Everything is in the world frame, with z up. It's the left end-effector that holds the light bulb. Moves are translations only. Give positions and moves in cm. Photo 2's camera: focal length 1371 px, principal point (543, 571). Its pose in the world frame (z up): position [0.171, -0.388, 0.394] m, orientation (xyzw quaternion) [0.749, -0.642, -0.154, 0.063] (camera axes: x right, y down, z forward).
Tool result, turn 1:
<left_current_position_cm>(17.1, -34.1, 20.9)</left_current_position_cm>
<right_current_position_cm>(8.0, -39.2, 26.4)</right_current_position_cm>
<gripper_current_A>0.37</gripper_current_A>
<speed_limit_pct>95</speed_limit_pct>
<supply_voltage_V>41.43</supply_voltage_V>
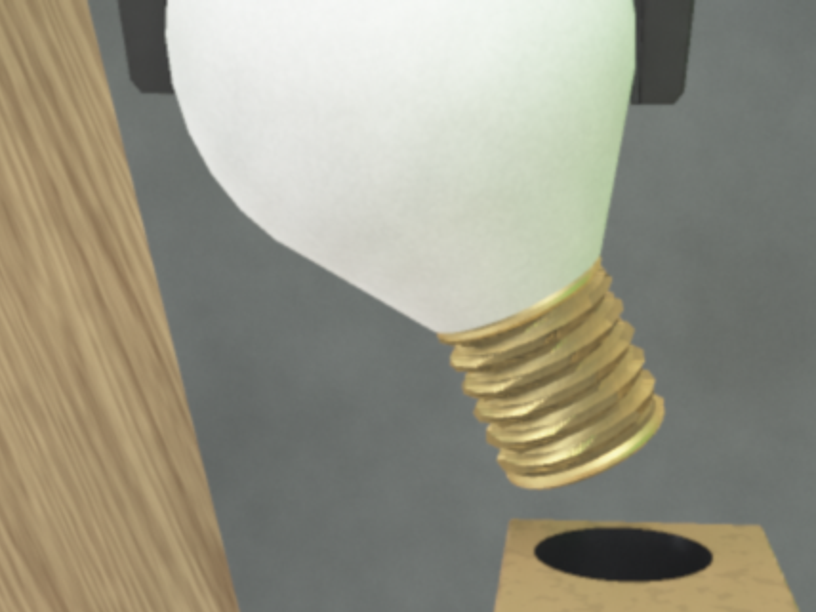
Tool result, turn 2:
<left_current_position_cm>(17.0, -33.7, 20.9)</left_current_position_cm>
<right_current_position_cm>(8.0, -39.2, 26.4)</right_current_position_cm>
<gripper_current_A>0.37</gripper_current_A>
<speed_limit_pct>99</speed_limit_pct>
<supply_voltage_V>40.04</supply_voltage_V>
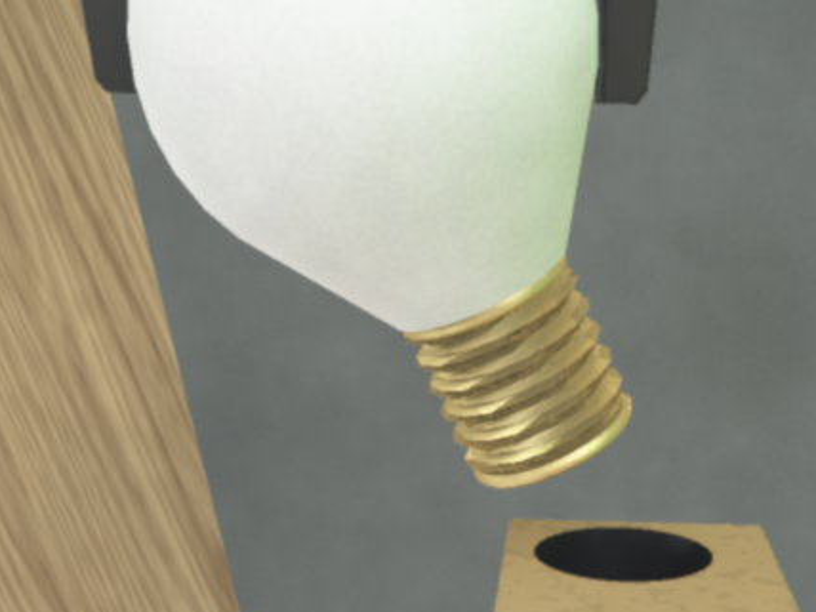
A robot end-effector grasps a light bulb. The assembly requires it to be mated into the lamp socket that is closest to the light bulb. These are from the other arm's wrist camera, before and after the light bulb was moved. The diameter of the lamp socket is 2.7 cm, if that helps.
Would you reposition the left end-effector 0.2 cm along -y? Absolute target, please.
(17.0, -33.9, 20.9)
